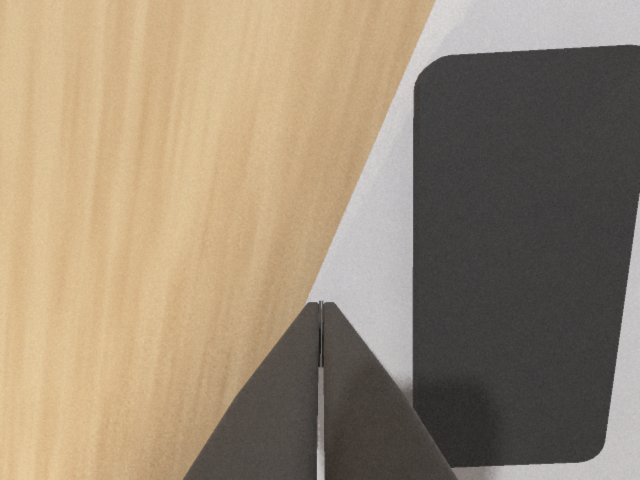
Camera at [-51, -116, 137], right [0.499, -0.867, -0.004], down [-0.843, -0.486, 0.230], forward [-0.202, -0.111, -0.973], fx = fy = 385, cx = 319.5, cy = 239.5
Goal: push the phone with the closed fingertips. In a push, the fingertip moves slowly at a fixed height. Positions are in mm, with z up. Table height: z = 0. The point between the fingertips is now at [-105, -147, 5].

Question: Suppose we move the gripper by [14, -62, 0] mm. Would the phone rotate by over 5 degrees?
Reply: Yes

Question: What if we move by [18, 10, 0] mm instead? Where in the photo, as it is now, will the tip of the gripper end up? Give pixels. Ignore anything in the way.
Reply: [322, 269]

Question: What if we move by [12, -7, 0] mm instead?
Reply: [354, 304]

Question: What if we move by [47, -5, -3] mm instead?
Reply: [398, 216]
